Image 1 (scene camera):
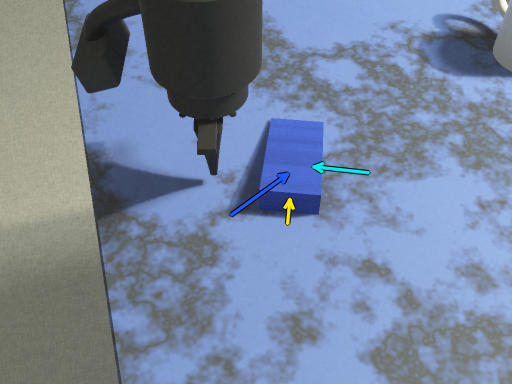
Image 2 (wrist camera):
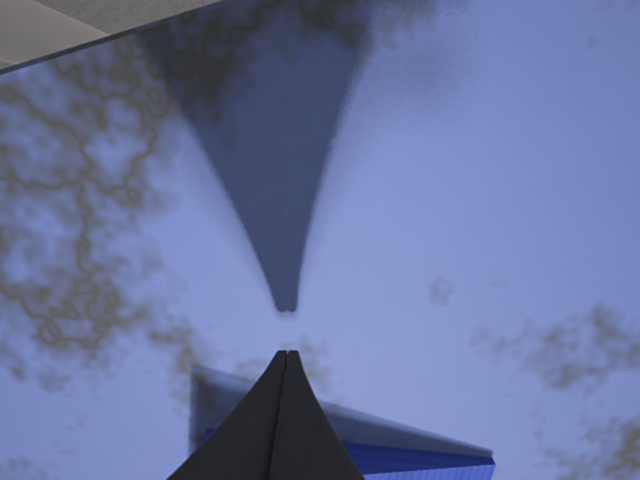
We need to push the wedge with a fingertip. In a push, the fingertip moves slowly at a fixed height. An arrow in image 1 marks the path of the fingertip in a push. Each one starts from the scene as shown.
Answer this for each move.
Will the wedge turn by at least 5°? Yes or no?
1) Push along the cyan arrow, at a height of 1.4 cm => No
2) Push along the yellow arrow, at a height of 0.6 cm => No
